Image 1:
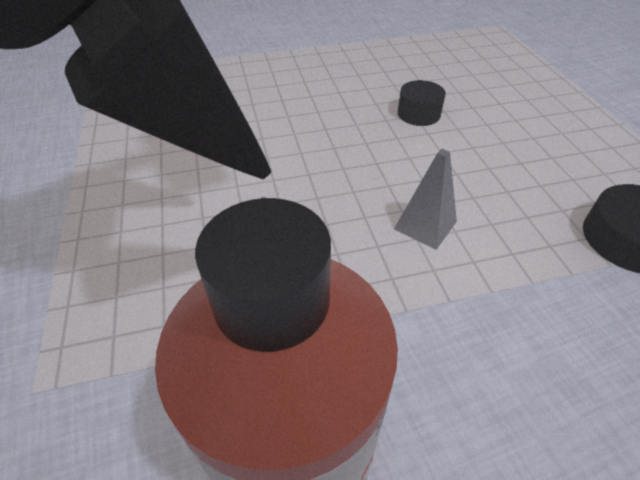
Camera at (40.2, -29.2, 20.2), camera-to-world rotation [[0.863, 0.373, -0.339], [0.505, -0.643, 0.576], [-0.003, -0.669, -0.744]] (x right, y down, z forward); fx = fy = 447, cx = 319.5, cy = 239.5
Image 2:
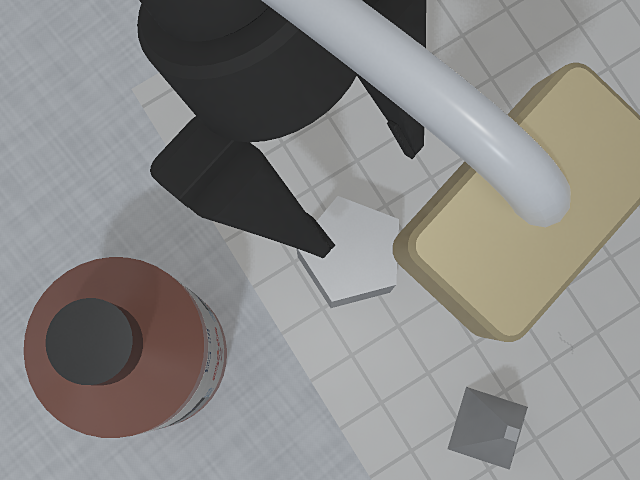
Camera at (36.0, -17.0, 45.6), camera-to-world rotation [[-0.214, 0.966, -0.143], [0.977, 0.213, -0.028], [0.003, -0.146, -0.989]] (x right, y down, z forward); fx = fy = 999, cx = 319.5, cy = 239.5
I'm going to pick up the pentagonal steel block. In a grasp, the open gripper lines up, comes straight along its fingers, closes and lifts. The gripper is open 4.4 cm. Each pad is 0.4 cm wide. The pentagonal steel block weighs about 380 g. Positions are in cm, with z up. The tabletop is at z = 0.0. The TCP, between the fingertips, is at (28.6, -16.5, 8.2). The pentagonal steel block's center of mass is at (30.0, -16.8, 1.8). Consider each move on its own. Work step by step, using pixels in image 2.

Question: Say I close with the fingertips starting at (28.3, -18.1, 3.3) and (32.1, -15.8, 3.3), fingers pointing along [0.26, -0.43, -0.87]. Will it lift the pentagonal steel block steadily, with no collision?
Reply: Open fingertips: (330, 206) and (363, 303)
Their height above the table: 3.3 cm
Way in: a finger hits the pentagonal steel block at (338, 201).
Answer: No

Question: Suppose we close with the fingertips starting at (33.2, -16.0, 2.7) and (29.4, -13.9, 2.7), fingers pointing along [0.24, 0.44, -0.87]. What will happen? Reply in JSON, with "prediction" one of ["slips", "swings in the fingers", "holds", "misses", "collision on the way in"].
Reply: Open fingertips: (353, 329) and (420, 253)
Their height above the table: 2.7 cm
Way in: clear.
The fingers overlap it by 1.2 cm from their tips.
They meet a corner or a slope.
That's too steep for friction to hold.
Answer: {"prediction": "slips"}

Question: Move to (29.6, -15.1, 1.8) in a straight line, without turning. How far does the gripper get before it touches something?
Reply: Path of the gripper's tip: (370, 199) to (388, 253)
Height above the table: 8.2 cm to 1.8 cm
After 4.7 cm, a finger hits the pentagonal steel block at (346, 277).
Answer: About 4.7 cm

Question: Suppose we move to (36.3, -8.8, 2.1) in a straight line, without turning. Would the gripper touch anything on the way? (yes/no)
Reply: Path of the gripper's tip: (370, 199) to (503, 436)
Height above the table: 8.2 cm to 2.1 cm
Nothing is in the way.
Answer: no
